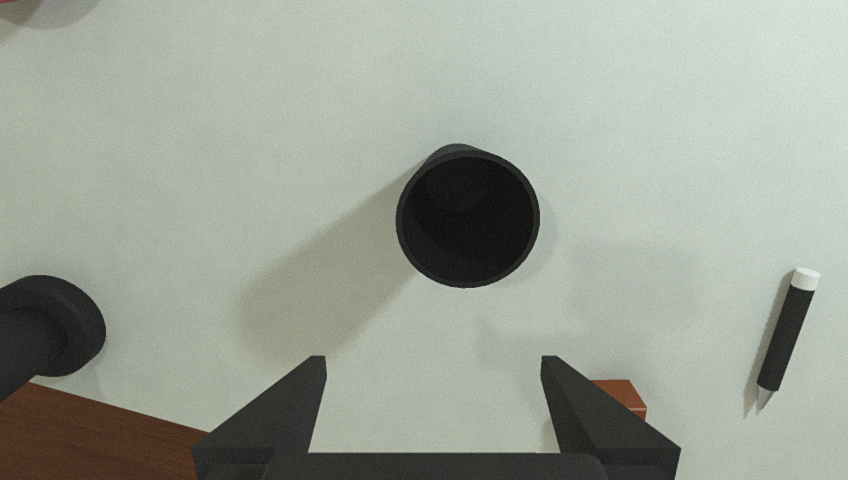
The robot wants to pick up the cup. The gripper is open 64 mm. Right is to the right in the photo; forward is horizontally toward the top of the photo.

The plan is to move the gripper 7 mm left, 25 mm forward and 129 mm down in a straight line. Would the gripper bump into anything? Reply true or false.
false
